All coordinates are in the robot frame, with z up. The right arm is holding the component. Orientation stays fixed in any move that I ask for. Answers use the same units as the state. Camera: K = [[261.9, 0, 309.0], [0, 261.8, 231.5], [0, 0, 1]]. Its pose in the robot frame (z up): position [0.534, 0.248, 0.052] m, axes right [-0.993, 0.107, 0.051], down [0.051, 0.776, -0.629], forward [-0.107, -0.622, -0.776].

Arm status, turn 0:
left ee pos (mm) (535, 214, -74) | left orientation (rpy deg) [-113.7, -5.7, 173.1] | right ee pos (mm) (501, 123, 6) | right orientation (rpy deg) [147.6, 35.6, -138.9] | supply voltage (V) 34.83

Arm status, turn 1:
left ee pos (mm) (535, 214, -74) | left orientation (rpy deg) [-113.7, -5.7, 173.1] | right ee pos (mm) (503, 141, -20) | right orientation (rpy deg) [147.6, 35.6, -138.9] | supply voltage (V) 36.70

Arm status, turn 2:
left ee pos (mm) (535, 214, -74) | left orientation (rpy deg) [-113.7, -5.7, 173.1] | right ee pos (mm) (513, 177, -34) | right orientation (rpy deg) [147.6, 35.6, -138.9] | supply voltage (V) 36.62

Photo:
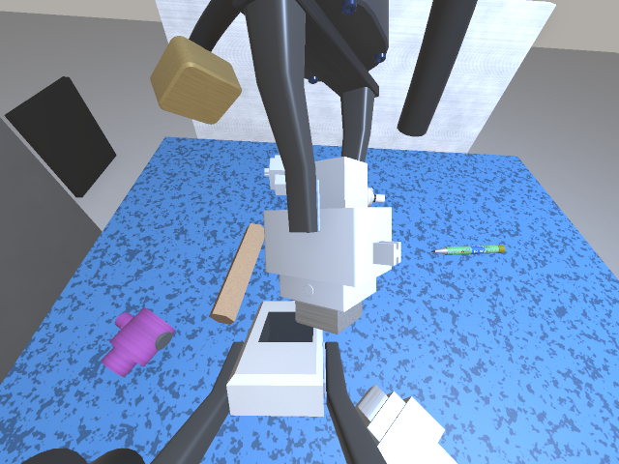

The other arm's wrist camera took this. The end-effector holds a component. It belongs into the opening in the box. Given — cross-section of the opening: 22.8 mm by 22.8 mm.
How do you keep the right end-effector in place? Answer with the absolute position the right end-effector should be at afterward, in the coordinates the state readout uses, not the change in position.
(513, 177, -34)
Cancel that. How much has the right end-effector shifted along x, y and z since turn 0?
(12, 54, -40)
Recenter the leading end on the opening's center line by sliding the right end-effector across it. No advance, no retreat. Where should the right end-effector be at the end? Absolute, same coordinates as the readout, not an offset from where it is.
(531, 175, -36)
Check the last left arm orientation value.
[-113.7, -5.7, 173.1]
